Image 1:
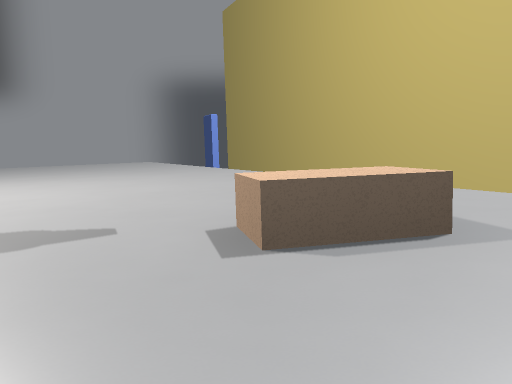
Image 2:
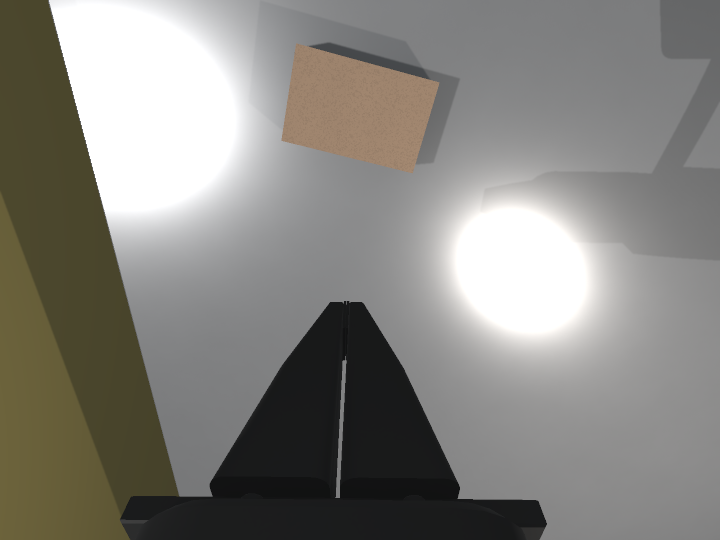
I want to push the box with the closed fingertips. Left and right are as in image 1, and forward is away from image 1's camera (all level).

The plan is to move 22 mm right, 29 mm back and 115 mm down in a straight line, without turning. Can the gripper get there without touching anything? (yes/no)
yes
